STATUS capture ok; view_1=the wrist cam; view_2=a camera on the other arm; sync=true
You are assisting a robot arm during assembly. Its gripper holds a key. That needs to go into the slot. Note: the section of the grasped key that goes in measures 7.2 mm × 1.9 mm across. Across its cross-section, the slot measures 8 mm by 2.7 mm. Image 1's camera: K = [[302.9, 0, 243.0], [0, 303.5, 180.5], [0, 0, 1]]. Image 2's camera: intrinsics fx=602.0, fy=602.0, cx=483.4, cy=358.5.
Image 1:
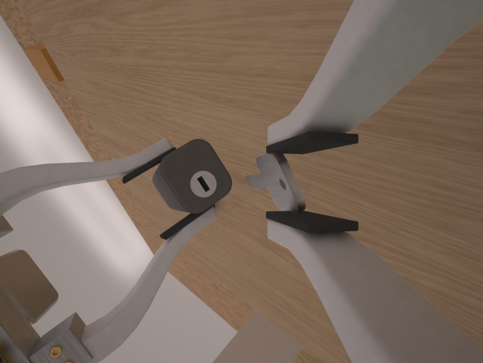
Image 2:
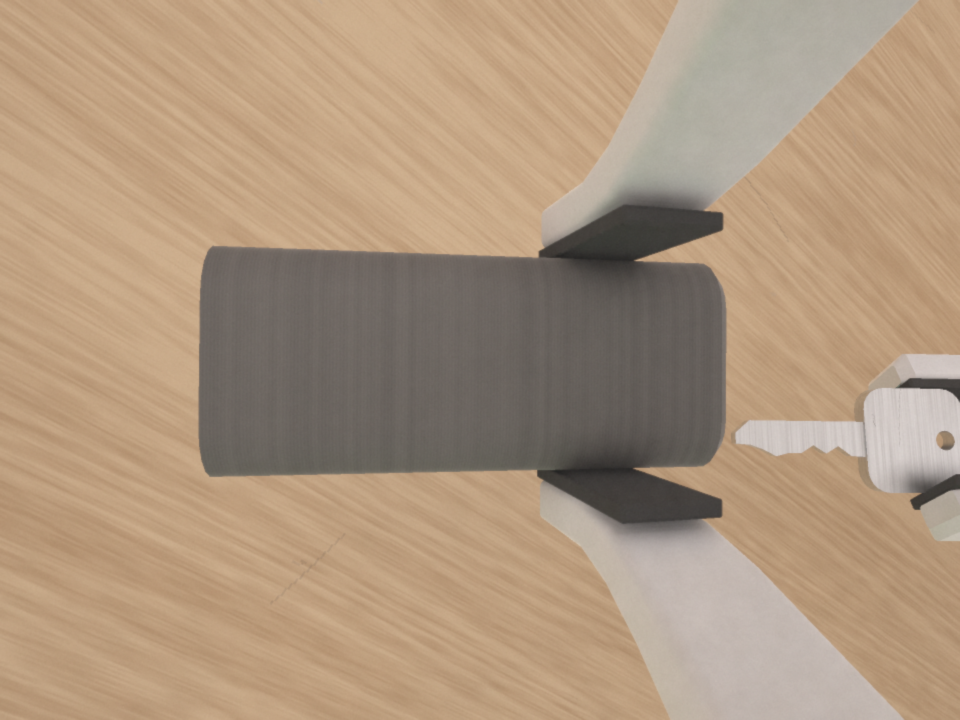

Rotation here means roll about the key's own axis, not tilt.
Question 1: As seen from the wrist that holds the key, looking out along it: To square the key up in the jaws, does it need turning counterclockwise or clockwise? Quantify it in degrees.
Clockwise, 26°
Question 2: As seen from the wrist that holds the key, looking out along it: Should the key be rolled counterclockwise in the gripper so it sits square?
No
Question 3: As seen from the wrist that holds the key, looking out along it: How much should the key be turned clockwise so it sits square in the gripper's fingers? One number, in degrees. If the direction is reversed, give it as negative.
26
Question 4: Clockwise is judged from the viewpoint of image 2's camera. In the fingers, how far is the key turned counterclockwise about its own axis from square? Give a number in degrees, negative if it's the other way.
-26
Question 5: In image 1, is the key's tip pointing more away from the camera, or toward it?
Away
